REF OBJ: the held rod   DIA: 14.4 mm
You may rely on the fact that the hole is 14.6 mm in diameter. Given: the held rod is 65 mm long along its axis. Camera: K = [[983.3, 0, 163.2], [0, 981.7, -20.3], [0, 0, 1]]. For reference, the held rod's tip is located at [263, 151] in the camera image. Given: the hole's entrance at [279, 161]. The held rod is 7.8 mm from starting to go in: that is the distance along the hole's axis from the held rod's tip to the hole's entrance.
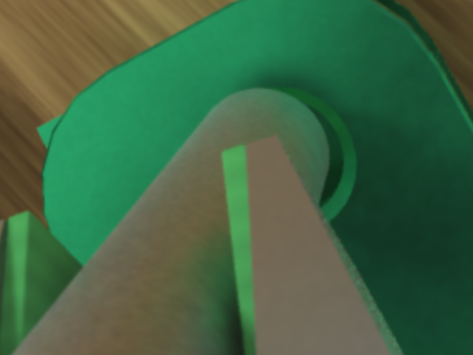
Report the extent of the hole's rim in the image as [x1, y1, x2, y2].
[218, 99, 342, 223]
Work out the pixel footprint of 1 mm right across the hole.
8.6
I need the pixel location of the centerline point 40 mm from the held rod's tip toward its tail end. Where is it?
[178, 315]
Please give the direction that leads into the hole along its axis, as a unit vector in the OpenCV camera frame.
[0.24, -0.04, 0.97]
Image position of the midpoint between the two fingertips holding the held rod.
[173, 239]
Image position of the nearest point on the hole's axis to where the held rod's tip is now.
[269, 177]
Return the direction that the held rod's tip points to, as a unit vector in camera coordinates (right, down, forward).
[0.25, -0.12, 0.96]
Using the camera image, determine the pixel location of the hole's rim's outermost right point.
[342, 165]
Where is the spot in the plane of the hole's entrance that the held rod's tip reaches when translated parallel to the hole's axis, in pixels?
[273, 137]
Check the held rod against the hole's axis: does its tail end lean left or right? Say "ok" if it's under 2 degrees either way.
ok
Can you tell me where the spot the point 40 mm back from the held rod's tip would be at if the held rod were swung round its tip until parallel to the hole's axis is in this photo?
[179, 272]
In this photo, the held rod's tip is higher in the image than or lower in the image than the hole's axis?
Higher
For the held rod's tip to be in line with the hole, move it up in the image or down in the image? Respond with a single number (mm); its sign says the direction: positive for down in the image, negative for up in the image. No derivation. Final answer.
2.8
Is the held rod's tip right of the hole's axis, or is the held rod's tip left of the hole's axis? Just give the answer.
Left
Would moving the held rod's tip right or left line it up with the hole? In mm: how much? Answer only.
Right, 0.7 mm
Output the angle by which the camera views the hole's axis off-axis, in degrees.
14.8 degrees
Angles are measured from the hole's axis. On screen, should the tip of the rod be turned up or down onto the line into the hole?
down
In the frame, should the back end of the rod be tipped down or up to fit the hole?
up
